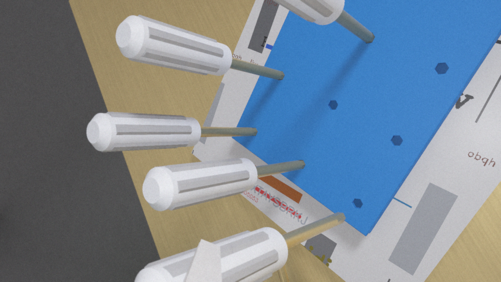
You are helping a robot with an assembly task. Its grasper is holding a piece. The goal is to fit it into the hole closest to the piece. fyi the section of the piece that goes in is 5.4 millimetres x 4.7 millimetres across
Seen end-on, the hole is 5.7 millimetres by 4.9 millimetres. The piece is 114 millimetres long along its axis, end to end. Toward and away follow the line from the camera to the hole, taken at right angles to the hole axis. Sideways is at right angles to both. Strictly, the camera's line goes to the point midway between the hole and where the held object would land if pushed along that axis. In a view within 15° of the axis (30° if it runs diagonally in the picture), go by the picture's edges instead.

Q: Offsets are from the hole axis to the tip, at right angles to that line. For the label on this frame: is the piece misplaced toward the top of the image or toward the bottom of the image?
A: Bottom
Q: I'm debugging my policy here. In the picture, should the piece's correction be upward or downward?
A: Upward
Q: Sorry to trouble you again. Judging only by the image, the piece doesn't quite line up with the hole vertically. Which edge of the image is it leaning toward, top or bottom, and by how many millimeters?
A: Bottom, 2 mm
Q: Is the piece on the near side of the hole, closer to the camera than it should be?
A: No
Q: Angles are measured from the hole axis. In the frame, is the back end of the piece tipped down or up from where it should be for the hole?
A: up
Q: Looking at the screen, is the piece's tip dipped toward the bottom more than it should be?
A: Yes
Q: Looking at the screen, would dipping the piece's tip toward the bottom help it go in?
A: No
